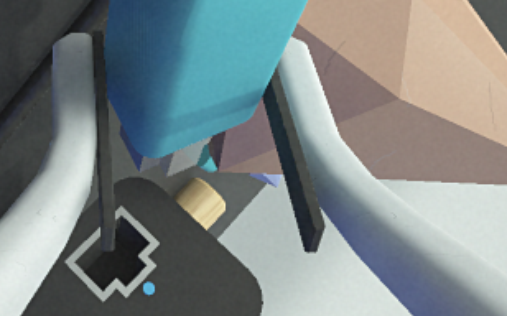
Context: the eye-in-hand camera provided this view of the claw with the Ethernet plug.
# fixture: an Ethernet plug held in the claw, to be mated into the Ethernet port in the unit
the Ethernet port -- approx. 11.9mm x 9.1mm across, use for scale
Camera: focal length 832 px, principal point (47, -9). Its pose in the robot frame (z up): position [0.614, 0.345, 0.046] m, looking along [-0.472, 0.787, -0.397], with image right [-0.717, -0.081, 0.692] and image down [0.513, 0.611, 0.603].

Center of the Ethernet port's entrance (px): (112, 252)
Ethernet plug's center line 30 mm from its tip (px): (192, 38)
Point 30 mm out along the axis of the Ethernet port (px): (125, 192)
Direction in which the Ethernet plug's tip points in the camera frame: [0.00, 0.55, 0.84]
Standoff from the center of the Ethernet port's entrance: 0.0294 m
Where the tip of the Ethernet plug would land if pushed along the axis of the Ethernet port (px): (145, 204)

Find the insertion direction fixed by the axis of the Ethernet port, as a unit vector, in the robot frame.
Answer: [-0.12, 0.99, 0.00]

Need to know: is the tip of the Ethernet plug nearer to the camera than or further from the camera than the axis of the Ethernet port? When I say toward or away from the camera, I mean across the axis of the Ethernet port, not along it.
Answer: Further

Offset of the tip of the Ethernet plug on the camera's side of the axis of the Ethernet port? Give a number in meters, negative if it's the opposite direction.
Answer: -0.0099

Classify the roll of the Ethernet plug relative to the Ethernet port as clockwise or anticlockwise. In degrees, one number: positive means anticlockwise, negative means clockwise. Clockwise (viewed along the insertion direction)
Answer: -20.5

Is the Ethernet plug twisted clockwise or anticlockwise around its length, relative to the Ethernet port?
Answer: Clockwise

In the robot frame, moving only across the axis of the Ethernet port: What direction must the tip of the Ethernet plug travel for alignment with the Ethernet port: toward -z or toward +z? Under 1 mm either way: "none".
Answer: +z

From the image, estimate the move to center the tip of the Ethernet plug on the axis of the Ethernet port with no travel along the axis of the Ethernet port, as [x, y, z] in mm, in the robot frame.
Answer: [10.2, 1.2, 1.8]
